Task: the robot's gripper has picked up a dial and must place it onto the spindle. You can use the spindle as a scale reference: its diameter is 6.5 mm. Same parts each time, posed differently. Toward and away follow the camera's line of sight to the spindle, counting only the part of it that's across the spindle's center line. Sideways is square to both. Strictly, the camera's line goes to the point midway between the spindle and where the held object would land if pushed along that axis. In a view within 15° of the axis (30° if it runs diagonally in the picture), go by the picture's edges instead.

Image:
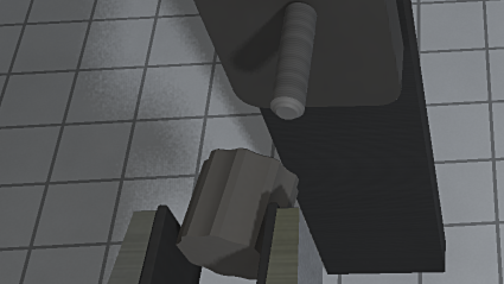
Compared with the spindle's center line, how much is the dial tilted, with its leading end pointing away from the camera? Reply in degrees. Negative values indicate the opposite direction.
-7
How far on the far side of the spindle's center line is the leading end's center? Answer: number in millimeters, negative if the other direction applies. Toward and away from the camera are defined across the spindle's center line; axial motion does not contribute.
-10.8
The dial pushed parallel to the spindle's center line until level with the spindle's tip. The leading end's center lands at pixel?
[269, 72]

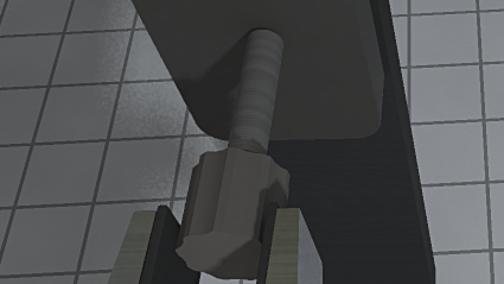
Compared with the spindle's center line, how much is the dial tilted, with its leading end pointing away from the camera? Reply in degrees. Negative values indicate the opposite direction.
0
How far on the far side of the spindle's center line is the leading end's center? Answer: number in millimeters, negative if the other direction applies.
0.0
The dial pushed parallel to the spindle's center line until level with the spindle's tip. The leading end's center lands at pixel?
[246, 156]

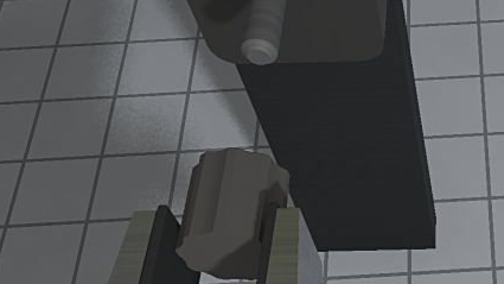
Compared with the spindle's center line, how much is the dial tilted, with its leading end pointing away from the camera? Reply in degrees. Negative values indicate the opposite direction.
0
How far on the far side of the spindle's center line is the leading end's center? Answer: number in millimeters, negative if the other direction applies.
2.3
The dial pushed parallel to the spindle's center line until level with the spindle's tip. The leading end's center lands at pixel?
[260, 66]

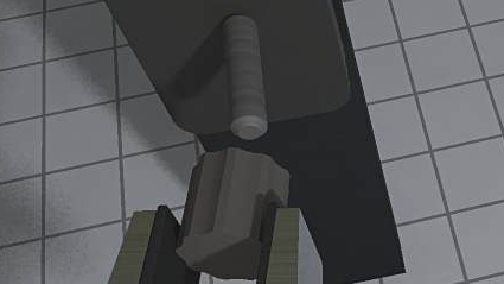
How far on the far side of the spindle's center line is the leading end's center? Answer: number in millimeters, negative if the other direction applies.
-5.2
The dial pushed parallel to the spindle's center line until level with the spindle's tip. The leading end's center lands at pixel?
[237, 114]

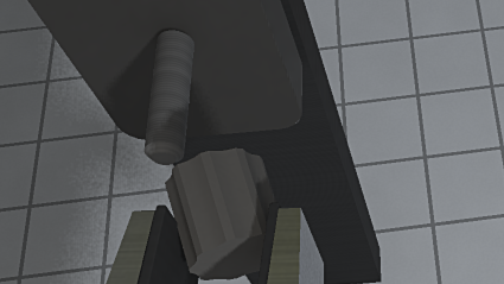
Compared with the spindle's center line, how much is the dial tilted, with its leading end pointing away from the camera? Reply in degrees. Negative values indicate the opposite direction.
-2
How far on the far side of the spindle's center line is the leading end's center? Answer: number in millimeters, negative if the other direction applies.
-7.7
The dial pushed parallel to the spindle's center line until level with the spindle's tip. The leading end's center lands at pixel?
[217, 139]

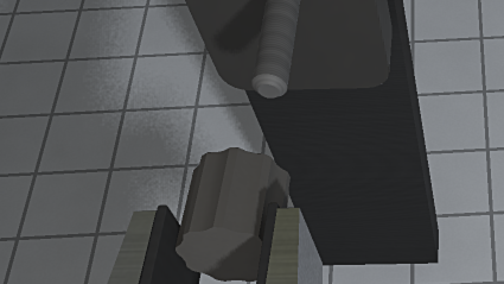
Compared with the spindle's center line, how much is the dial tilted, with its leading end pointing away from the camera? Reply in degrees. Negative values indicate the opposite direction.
4
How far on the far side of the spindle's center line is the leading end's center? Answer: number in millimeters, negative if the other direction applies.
-4.2
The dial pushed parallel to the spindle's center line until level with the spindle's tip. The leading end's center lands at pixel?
[261, 74]

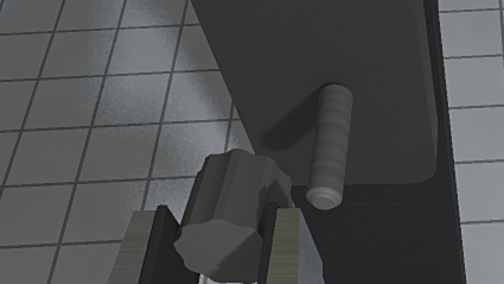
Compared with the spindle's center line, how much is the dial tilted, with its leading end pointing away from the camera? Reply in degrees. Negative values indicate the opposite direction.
8
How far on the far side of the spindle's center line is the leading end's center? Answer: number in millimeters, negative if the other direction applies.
-6.8
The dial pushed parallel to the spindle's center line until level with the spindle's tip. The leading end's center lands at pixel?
[248, 168]

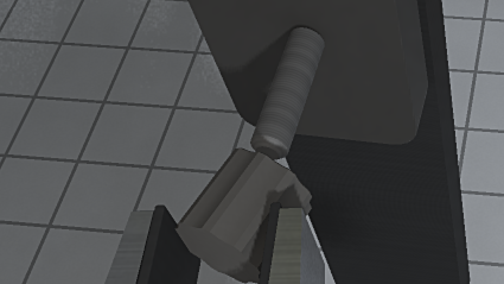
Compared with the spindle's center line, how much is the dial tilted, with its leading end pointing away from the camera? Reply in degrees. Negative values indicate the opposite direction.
-7
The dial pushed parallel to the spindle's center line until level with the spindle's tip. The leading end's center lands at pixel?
[280, 156]
